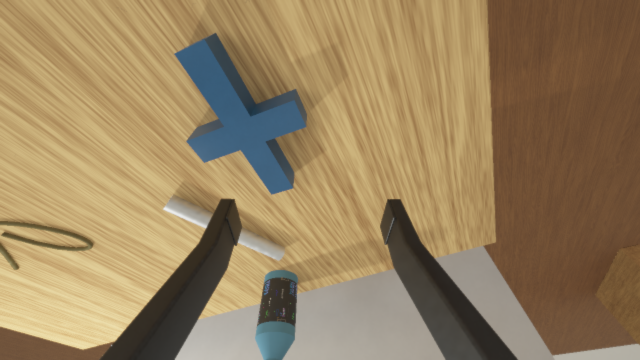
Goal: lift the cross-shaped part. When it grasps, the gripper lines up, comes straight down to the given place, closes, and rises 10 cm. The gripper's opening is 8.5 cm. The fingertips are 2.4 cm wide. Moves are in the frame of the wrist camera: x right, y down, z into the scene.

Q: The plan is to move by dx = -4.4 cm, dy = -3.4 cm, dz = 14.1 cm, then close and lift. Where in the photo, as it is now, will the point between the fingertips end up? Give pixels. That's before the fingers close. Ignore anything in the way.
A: (278, 167)

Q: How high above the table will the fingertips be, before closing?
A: 1.5 cm

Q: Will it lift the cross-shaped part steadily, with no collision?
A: Yes.
